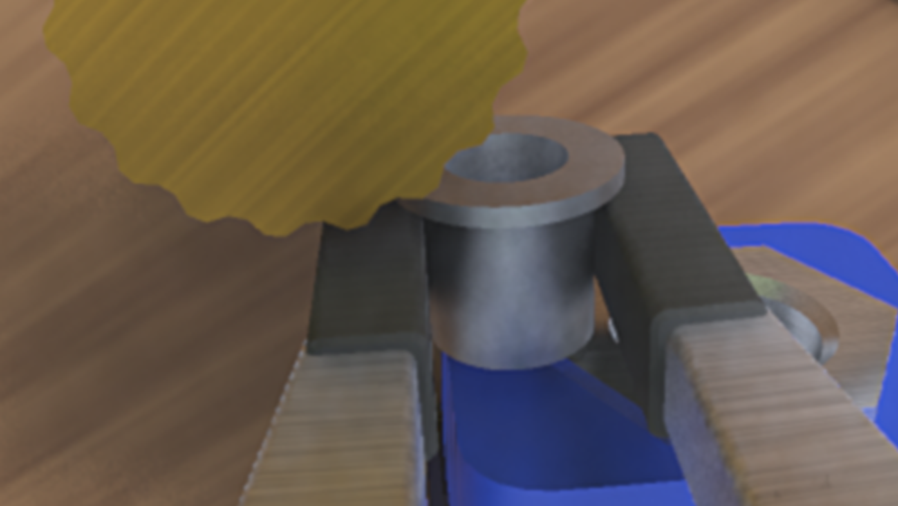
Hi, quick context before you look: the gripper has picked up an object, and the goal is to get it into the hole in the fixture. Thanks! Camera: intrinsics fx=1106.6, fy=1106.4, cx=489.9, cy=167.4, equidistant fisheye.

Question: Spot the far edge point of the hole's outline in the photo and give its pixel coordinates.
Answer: (719, 276)
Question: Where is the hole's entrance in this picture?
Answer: (724, 323)
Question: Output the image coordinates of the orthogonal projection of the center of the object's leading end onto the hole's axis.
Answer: (725, 319)
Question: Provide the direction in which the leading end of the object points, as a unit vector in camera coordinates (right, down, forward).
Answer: [0.04, 0.92, 0.39]
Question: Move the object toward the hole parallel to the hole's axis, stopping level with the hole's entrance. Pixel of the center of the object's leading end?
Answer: (512, 328)
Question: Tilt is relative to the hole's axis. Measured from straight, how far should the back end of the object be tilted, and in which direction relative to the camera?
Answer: 2°, away from the camera
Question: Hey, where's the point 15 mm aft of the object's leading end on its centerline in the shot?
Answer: (507, 193)
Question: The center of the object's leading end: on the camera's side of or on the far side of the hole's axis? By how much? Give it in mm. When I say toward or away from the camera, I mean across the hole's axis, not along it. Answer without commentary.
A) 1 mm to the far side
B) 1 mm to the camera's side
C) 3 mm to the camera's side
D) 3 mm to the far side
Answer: C
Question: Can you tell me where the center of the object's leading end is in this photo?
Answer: (512, 324)
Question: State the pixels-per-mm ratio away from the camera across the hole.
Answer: 4.7
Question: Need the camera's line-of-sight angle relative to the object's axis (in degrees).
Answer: 59°
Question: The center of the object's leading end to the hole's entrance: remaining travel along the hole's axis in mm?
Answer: 1 mm
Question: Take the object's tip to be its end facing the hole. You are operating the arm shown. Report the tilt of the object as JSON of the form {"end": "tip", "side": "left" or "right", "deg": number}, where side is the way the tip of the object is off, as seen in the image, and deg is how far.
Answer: {"end": "tip", "side": "right", "deg": 2}
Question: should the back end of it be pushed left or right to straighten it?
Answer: right
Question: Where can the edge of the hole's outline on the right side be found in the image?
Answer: (823, 327)
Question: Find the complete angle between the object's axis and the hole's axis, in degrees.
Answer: 3°
